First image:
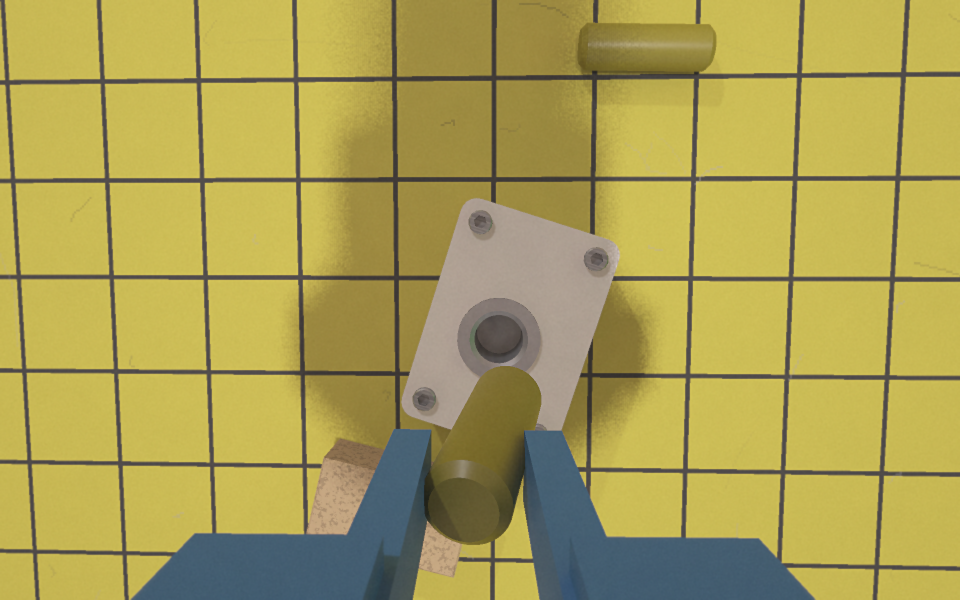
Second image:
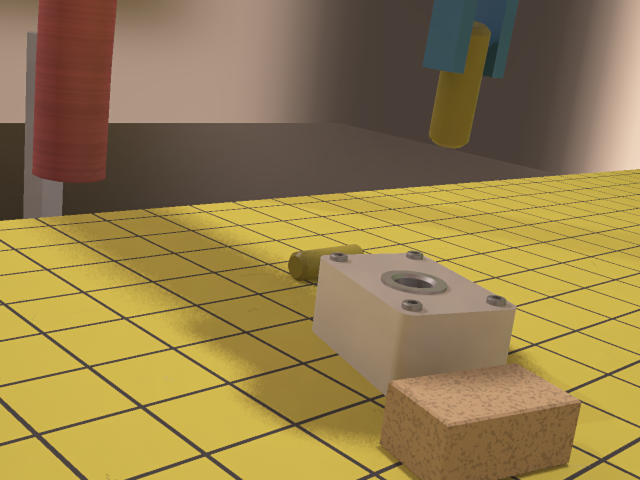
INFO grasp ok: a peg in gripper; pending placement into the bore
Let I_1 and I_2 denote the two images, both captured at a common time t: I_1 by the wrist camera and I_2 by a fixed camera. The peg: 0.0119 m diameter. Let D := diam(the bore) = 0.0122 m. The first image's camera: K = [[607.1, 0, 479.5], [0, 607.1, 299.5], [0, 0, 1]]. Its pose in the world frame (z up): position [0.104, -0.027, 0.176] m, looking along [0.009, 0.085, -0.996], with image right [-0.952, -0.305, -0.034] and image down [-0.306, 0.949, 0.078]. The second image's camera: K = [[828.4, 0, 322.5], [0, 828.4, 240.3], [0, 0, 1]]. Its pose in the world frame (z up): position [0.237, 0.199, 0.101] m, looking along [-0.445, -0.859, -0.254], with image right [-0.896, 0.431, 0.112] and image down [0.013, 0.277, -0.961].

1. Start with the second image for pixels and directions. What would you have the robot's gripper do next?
Tilt the peg's back end 2 degrees left and 14 degrees to the far side, pivoting on its leading end. Shift the peg 4 mm left. Then push it straight in.
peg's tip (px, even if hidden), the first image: (508, 394)
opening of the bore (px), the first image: (498, 339)
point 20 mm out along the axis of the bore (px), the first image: (498, 353)
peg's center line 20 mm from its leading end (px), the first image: (487, 449)
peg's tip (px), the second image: (447, 142)
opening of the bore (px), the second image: (414, 280)
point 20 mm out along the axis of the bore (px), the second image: (423, 218)
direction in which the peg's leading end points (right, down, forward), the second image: [-0.11, 0.87, 0.48]
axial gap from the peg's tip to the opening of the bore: 44 mm
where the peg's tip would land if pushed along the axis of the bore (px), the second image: (426, 282)
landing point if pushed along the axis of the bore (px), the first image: (506, 353)
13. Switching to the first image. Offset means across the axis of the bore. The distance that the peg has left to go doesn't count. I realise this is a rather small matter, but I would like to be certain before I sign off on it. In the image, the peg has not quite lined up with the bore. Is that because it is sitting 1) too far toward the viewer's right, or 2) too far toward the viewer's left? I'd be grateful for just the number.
1
